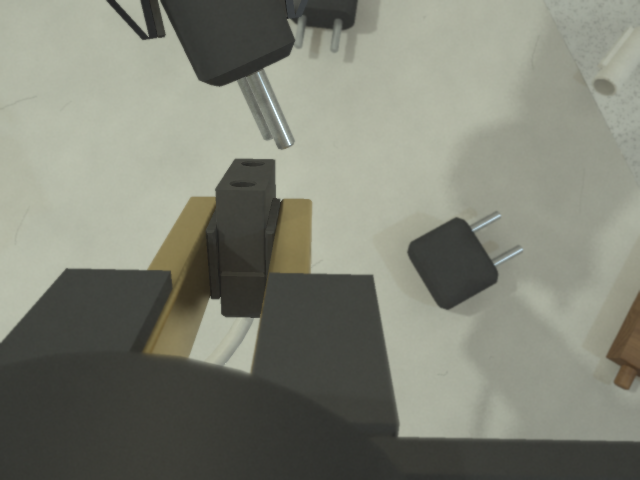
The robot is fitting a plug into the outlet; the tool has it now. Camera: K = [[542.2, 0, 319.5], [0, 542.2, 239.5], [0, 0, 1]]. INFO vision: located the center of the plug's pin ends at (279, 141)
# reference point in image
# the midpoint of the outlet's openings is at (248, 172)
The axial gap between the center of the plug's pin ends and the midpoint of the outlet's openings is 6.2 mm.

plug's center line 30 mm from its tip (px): (224, 20)
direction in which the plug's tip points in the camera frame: [0.38, 0.85, 0.37]
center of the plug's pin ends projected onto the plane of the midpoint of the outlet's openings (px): (279, 166)
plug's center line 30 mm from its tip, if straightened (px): (278, 9)
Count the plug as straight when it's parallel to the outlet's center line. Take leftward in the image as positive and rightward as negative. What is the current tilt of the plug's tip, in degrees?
-24°
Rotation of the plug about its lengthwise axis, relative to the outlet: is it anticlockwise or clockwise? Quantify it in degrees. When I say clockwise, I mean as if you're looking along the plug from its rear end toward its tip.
anticlockwise, 16 degrees
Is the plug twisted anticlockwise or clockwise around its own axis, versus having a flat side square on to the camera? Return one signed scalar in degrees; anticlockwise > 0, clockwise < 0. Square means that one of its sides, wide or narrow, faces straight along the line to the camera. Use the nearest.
8
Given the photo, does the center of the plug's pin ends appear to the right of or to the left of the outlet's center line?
right
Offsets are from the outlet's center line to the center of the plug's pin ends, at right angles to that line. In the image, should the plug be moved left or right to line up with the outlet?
Left
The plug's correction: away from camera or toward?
Toward the camera.
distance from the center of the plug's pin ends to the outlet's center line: 10 mm
